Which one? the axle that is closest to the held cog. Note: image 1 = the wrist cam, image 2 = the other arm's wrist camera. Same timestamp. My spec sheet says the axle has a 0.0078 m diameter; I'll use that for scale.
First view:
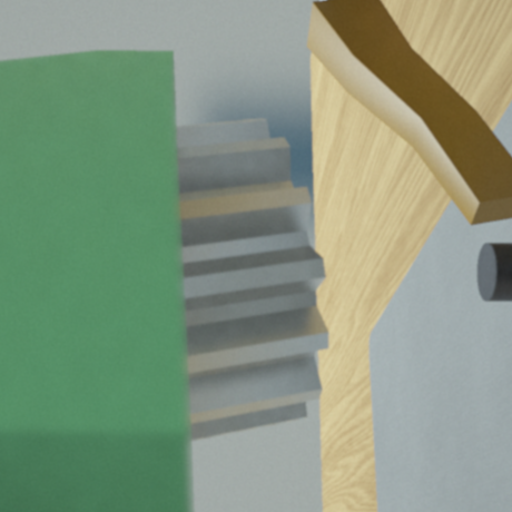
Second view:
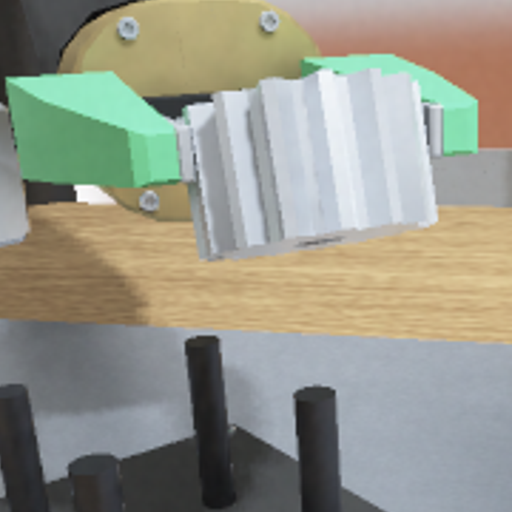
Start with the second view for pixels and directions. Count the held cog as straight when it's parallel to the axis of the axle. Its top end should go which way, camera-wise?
Toward the camera.
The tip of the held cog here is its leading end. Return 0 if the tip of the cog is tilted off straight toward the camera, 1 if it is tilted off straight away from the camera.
0
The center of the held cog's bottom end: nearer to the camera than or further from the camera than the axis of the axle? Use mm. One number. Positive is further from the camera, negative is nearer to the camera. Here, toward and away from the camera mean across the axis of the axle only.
-2.0
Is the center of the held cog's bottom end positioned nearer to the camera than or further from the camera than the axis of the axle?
nearer
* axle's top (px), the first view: (486, 272)
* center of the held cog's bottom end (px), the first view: (270, 270)
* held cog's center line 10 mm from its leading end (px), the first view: (199, 280)
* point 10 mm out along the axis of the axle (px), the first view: (410, 271)
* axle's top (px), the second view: (314, 393)
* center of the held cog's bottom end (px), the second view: (318, 242)
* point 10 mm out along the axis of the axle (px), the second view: (311, 342)
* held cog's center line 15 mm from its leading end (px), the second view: (304, 153)
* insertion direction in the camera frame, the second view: [0.05, 0.93, 0.36]
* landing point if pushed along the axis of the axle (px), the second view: (327, 397)
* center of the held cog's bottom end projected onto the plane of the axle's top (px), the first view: (478, 271)
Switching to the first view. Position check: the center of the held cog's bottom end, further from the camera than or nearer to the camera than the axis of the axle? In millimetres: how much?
3.1 mm further
